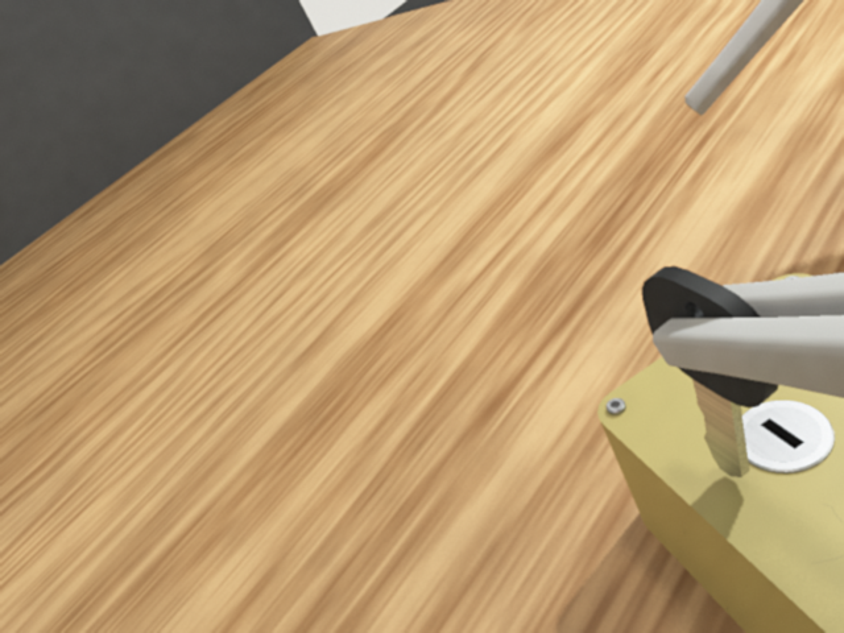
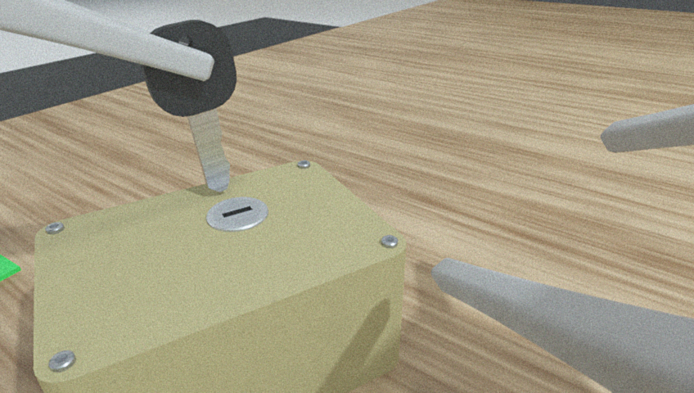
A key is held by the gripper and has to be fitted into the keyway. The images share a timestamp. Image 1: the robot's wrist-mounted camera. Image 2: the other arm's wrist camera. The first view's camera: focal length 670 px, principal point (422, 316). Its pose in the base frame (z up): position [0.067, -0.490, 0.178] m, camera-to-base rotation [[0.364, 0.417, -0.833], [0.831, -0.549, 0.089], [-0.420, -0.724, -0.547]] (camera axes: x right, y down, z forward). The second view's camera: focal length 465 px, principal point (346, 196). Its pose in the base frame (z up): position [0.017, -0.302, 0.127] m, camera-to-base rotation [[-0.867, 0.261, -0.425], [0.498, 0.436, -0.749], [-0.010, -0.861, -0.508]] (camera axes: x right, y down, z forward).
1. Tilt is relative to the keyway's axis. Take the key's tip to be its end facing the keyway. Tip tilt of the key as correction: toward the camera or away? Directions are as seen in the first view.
As correction, the tip should be tilted 3° toward the camera.

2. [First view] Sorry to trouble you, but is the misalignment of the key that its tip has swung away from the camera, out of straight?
Yes

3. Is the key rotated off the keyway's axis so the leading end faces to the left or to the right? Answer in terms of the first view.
Left

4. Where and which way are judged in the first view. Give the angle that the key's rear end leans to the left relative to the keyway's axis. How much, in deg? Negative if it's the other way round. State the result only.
-3

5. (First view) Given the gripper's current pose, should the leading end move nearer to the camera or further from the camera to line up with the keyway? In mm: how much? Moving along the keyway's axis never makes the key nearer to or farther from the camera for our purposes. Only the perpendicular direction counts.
Further, 8.5 mm

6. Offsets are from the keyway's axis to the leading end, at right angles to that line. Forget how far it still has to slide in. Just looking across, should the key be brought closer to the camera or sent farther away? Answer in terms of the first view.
farther away

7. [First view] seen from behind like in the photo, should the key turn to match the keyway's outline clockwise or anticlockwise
clockwise

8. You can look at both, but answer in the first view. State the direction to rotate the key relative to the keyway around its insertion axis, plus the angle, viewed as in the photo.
clockwise, 6°
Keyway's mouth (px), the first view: (781, 433)
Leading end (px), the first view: (729, 469)
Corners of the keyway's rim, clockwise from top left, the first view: (759, 425), (769, 418), (805, 442), (794, 449)
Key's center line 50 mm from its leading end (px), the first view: (700, 300)
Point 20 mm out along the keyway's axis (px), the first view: (769, 370)
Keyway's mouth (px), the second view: (237, 211)
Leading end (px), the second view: (222, 189)
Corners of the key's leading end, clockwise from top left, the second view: (217, 189), (224, 186), (227, 189), (219, 192)
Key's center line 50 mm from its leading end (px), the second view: (182, 38)
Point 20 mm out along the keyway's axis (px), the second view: (228, 154)
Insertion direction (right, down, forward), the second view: [0.01, 0.86, 0.51]
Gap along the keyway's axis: 1.2 mm
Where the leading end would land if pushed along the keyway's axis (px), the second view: (222, 192)
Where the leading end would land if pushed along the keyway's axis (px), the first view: (730, 472)
